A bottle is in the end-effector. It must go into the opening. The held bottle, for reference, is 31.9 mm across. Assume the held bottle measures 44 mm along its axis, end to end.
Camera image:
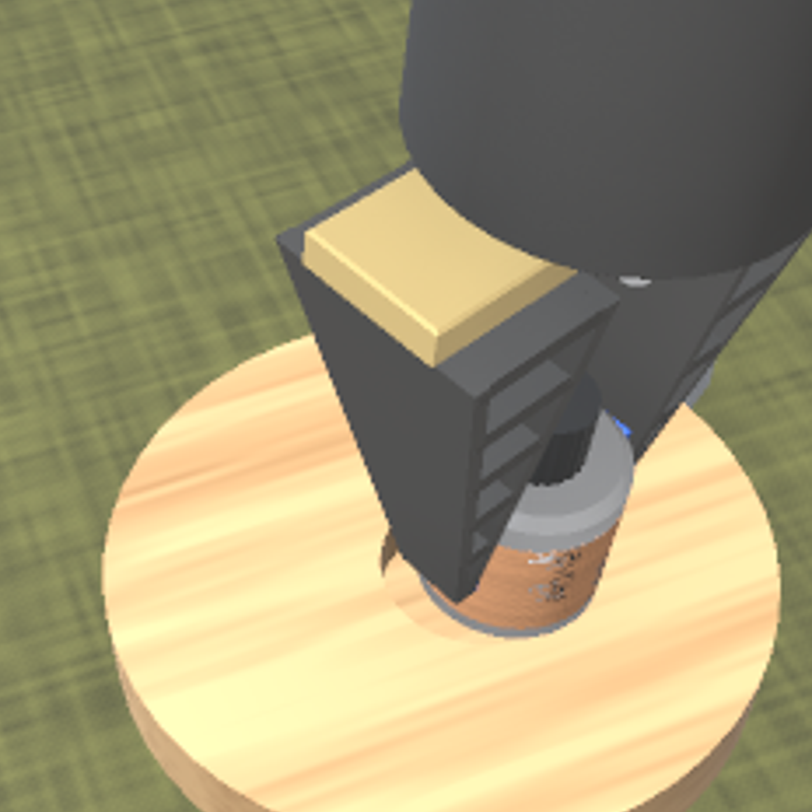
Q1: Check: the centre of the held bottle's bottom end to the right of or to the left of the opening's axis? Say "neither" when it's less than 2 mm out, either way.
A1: right
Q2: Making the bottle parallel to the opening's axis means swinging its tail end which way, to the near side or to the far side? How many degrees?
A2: far side, 0.7°
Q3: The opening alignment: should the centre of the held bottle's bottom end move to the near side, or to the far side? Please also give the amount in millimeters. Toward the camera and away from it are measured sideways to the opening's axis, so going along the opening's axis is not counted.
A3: far side, 4.2 mm
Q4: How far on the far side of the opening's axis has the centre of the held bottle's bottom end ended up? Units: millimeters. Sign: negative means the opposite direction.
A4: -4.2
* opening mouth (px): [480, 562]
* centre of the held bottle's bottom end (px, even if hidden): [505, 569]
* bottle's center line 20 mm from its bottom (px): [523, 496]
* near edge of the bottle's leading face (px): [498, 634]
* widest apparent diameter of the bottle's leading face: 161 px
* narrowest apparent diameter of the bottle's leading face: 126 px
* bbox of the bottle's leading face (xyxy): [425, 506, 584, 635]
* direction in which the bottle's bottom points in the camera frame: [-0.05, 0.58, 0.81]
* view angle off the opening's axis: 38.2°
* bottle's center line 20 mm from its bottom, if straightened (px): [514, 494]
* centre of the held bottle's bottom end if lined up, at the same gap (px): [481, 547]
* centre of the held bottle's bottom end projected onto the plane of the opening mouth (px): [503, 583]
